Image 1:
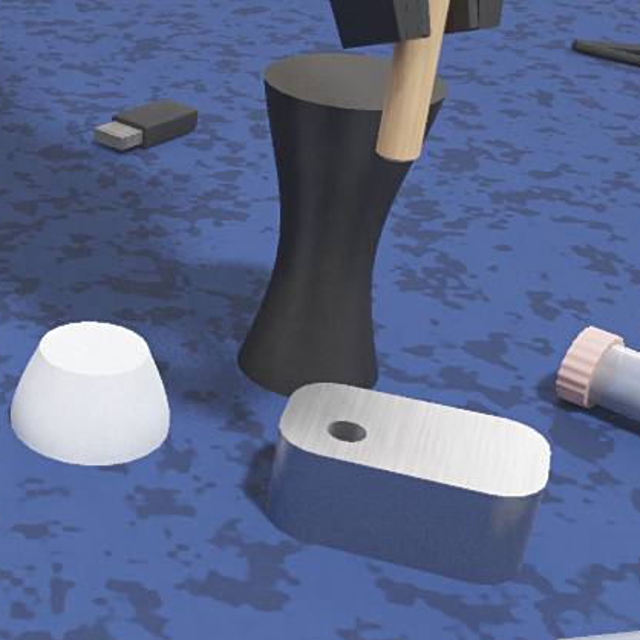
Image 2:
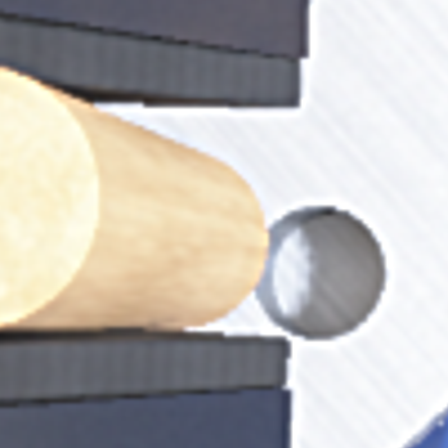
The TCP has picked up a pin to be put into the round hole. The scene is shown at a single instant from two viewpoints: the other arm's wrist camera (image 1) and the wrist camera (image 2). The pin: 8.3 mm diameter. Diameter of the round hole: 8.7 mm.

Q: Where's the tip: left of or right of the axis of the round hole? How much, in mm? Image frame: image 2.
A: 1 mm left
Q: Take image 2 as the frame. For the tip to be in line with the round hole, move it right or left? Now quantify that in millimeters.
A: 1 mm right
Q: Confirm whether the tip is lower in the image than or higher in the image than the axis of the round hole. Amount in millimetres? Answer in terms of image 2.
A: 0 mm
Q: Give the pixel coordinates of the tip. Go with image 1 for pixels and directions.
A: x=397, y=155
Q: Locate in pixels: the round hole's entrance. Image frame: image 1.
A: x=346, y=431
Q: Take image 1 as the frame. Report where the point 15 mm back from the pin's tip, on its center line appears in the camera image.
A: x=411, y=80
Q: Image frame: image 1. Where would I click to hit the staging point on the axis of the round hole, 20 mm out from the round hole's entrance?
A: x=361, y=352
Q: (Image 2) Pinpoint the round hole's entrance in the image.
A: x=319, y=272
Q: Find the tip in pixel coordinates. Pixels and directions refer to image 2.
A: x=179, y=240
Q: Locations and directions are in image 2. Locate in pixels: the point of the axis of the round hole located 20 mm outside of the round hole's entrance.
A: x=288, y=265
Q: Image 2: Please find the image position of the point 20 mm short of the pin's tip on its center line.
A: x=112, y=226
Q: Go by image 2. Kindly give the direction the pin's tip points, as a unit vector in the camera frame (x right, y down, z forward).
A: [0.11, -0.01, 0.99]
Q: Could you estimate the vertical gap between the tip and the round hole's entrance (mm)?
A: 64
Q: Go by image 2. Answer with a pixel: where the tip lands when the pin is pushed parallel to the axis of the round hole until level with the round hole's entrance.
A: x=309, y=272
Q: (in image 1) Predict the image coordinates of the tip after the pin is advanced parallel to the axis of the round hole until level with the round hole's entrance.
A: x=345, y=430
